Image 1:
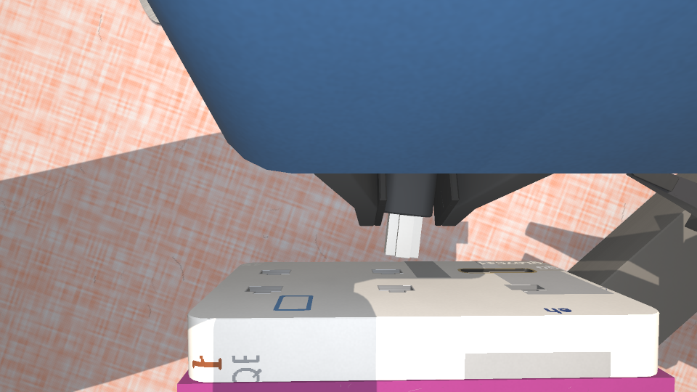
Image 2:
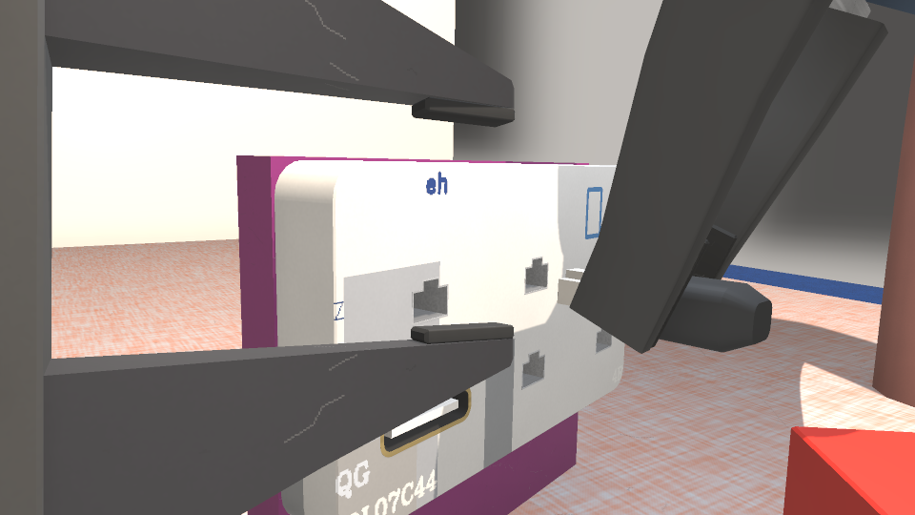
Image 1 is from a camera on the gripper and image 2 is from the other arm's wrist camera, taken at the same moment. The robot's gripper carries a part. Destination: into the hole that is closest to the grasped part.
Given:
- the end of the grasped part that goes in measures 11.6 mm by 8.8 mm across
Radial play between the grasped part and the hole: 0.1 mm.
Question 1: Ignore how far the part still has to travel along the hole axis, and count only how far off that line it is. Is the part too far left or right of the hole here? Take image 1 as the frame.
right

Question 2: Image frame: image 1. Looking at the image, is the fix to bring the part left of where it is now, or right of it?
The fix is to bring it left.

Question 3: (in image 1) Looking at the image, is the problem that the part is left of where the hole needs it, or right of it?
It's right of it.

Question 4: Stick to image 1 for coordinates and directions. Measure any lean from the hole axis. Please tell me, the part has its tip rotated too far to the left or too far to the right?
Too far to the left.

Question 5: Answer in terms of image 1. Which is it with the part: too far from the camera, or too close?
Too far from the camera, 2 mm.

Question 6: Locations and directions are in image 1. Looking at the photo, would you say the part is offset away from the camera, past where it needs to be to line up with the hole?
Yes

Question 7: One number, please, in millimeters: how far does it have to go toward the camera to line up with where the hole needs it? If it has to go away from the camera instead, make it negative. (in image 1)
+2 mm
